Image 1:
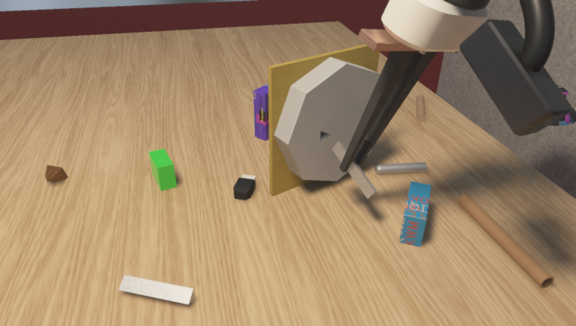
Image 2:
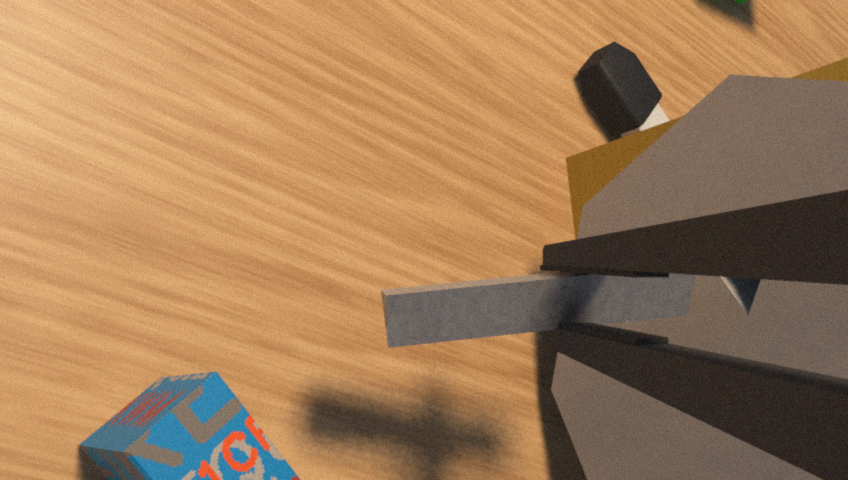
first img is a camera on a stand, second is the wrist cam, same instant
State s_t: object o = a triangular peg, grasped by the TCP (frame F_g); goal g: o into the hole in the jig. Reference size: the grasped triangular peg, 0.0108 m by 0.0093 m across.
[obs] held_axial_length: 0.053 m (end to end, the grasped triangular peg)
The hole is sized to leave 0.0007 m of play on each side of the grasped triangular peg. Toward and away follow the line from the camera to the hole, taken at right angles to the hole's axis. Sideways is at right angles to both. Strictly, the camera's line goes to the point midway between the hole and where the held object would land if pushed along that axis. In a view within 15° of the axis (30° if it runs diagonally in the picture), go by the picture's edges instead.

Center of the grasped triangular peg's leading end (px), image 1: (337, 144)
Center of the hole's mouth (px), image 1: (323, 136)
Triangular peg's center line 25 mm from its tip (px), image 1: (354, 167)
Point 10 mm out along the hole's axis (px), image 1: (331, 141)
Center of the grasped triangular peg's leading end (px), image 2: (684, 279)
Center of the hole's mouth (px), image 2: (742, 275)
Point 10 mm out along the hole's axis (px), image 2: (709, 275)
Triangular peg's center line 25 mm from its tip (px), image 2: (546, 294)
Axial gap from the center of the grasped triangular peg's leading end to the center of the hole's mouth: 17.8 mm
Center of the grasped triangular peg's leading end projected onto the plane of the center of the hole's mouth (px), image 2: (743, 278)
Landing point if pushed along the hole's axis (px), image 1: (324, 136)
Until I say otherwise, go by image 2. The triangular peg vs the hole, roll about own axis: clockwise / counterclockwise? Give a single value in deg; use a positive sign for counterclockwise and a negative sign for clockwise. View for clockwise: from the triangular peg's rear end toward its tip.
-10
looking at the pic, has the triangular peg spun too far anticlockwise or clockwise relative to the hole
clockwise
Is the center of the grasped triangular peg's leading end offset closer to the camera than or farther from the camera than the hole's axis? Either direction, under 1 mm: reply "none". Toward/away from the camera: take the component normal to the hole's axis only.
none
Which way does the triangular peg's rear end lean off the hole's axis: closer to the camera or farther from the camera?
Farther
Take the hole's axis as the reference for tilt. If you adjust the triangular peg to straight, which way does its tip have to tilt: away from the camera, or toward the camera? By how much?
Away from the camera, 28 degrees
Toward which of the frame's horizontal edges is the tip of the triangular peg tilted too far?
Toward the top edge
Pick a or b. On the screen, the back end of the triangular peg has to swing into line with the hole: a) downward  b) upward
b
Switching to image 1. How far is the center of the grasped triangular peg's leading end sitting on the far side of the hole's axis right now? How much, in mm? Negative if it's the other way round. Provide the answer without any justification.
0.3
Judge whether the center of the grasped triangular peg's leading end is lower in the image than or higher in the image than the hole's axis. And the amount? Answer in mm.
0.6 mm higher
